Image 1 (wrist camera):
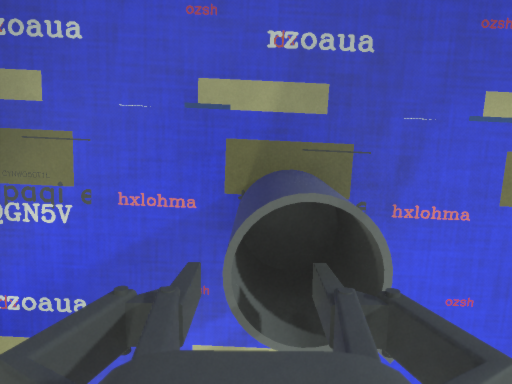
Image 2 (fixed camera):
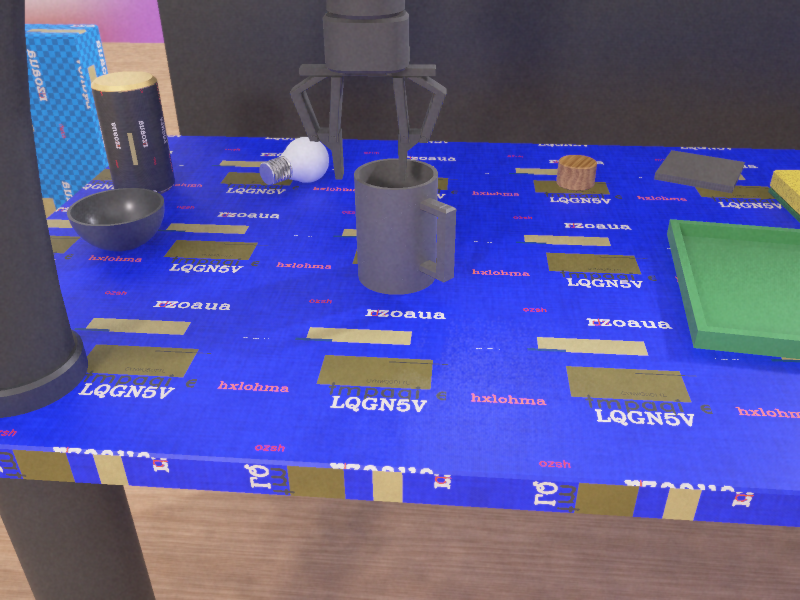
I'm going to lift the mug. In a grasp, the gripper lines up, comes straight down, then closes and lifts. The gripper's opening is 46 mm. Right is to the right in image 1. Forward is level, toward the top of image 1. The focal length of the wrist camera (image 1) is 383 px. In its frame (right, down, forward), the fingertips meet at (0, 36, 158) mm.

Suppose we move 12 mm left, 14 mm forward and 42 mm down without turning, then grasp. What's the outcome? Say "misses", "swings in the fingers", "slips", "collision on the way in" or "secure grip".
secure grip

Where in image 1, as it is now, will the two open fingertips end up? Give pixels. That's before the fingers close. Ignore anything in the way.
(189, 222) and (278, 223)

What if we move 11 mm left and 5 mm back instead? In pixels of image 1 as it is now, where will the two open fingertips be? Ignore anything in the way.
(173, 289) and (284, 290)

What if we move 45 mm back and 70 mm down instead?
(219, 306) and (294, 307)

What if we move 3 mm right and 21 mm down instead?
(214, 262) and (313, 263)
